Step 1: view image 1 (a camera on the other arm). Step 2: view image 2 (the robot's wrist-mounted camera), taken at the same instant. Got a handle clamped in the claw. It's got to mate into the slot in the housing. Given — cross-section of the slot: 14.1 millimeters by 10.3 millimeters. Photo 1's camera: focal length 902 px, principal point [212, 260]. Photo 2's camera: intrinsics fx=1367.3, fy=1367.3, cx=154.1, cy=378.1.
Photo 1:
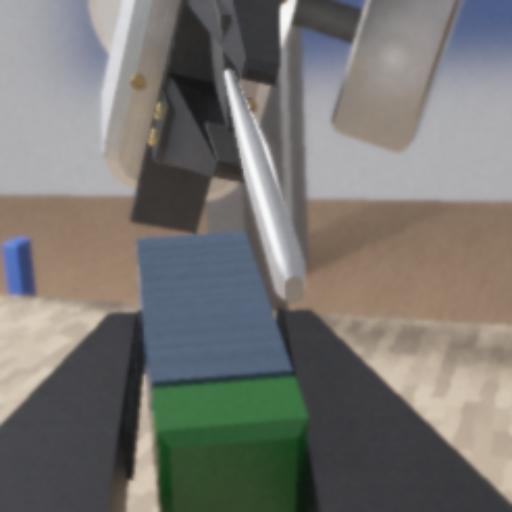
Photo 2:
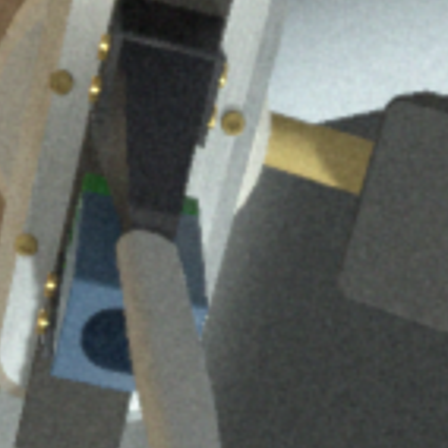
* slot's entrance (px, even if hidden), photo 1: [192, 291]
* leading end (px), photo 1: [294, 290]
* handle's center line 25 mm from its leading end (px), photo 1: [270, 211]
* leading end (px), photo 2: [145, 241]
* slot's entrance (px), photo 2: [128, 342]
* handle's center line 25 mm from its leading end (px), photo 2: [159, 317]
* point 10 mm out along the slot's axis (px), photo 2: [127, 374]
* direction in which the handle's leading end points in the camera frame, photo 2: [-0.08, -0.46, 0.89]
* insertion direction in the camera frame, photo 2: [0.00, -0.47, 0.88]
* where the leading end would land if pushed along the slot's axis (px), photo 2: [145, 241]
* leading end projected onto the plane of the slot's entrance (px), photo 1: [294, 291]
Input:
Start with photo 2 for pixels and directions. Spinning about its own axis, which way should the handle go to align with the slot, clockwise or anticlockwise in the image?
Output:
It should go anticlockwise.
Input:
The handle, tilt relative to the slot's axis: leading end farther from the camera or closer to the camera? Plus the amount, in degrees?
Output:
1 deg farther
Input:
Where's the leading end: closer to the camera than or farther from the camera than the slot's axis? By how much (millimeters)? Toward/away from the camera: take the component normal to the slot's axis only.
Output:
15.9 mm closer
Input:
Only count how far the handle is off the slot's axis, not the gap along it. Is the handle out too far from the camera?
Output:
No
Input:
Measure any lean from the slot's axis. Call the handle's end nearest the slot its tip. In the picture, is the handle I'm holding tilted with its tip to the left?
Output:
Yes
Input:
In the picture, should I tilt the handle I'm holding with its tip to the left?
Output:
No
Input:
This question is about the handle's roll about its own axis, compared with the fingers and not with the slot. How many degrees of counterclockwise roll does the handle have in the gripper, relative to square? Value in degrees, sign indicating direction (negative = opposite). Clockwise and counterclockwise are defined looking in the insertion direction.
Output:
-19
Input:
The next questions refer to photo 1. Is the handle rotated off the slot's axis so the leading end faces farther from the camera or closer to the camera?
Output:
farther
